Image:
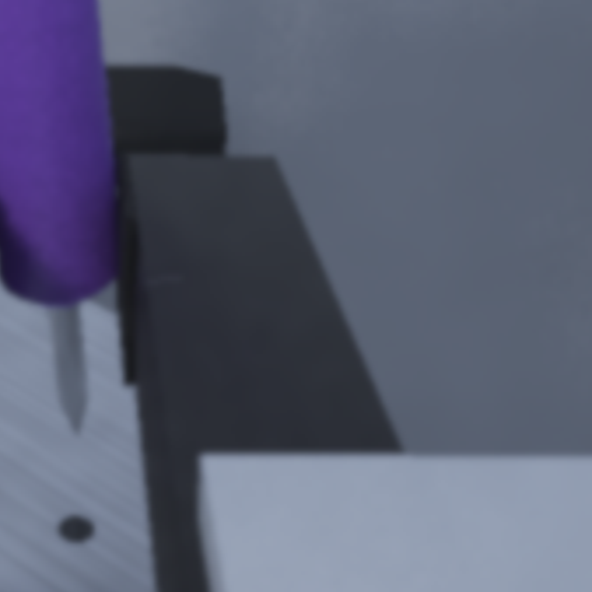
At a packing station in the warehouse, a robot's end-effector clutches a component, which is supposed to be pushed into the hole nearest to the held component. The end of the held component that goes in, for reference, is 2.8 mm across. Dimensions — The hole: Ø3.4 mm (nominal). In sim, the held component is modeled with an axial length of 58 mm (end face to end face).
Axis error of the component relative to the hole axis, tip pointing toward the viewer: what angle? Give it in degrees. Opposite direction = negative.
1
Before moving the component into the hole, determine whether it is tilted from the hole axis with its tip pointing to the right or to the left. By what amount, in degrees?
Right, 6°
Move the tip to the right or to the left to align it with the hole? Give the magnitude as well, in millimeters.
0.0 mm
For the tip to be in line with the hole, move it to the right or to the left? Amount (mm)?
0.0 mm
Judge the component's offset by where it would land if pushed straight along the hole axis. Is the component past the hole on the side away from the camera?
Yes
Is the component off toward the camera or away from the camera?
away from the camera
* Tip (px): [77, 434]
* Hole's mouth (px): [76, 529]
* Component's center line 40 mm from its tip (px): [35, 45]
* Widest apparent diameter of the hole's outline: 37 px
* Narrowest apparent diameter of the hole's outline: 28 px
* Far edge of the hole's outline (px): [76, 515]
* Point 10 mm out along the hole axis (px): [77, 444]
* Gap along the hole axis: 9.4 mm
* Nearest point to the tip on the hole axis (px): [77, 450]
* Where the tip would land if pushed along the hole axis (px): [76, 512]
